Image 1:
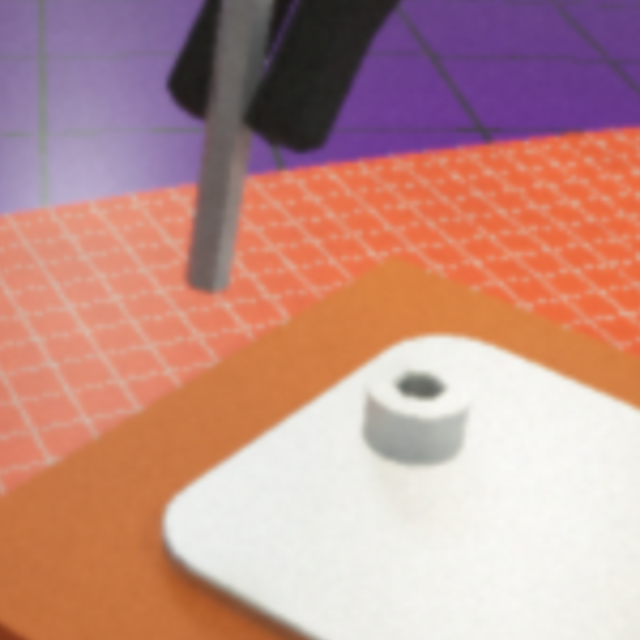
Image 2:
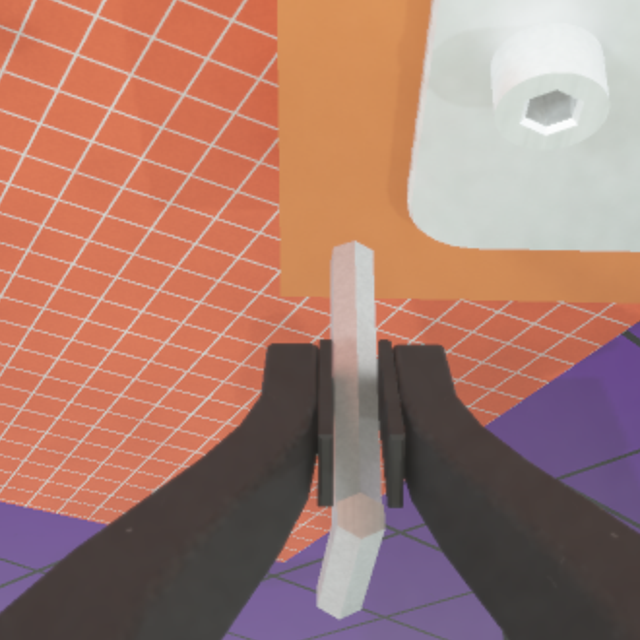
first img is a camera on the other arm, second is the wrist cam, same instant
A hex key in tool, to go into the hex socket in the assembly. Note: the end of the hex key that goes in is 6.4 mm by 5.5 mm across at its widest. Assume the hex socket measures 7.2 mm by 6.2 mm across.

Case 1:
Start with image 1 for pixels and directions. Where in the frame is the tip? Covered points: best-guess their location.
(206, 286)
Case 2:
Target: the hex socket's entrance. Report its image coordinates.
(419, 385)
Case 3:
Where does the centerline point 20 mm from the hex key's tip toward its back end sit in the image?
(226, 146)
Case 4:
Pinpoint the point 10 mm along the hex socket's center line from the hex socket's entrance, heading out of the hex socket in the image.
(427, 323)
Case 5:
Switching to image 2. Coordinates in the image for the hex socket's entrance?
(551, 112)
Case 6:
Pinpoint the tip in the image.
(351, 255)
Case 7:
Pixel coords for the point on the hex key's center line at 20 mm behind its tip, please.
(353, 365)
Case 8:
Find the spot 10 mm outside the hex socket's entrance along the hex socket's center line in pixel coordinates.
(557, 172)
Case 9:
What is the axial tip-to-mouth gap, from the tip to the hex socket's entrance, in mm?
12.2
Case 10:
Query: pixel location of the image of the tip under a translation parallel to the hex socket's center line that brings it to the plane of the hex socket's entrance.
(351, 185)
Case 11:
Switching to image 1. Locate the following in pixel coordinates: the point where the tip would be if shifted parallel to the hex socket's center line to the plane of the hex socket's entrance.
(203, 363)
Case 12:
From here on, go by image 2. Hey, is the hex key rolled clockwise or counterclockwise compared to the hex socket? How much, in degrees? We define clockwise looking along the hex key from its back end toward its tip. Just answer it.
6° clockwise
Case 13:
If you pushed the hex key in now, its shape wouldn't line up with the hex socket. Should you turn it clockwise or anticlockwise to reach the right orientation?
Turn it anticlockwise.
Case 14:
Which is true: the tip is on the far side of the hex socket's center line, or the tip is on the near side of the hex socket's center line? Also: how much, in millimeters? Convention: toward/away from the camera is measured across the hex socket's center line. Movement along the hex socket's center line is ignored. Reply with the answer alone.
12.2 mm to the far side
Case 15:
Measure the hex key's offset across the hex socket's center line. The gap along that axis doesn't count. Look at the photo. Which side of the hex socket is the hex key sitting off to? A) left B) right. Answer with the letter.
A
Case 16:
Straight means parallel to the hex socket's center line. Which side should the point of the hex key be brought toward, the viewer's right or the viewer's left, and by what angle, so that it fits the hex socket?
The viewer's right, 2°
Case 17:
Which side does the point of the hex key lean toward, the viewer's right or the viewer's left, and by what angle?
The viewer's left, 2°
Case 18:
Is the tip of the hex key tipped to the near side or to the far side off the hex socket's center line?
far side
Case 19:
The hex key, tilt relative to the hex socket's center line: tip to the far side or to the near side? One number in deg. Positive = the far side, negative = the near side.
10
